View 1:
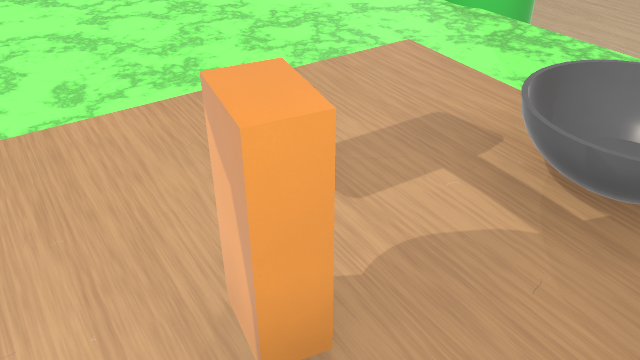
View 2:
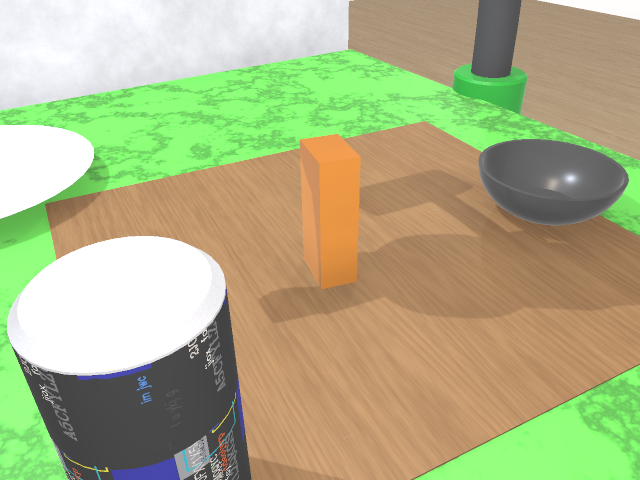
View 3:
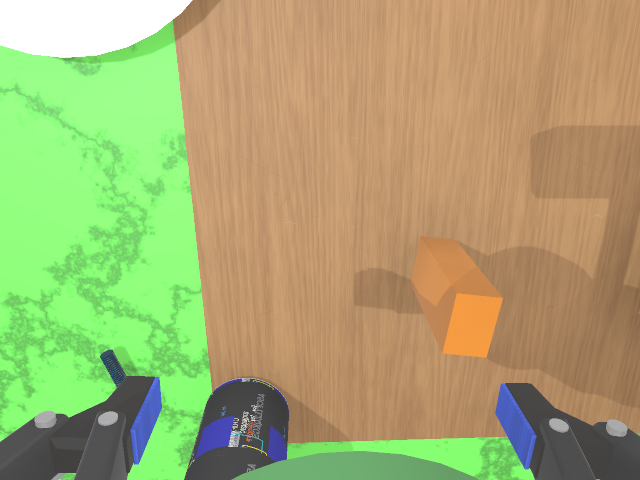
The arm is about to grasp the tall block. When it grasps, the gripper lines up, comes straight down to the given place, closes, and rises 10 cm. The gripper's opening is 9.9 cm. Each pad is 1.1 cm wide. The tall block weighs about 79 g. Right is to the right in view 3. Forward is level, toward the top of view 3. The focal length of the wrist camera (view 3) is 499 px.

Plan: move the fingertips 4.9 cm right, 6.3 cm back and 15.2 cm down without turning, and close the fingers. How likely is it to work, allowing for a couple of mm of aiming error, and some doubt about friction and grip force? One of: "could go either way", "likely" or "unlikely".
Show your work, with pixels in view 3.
Open fingertips: (317, 321) and (475, 324)
Their height above the table: 5.5 cm
Way in: clear.
The fingers overlap it by 3.6 cm from their tips.
They only catch its edge, so the first finger pushes it aside.
Answer: unlikely

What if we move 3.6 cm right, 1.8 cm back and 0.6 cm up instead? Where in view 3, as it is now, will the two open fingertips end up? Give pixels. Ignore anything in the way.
(286, 452) and (616, 457)

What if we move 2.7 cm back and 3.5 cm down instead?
(194, 393) and (456, 397)

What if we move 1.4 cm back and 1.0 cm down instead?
(174, 408) and (481, 413)

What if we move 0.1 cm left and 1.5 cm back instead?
(164, 434) and (489, 439)
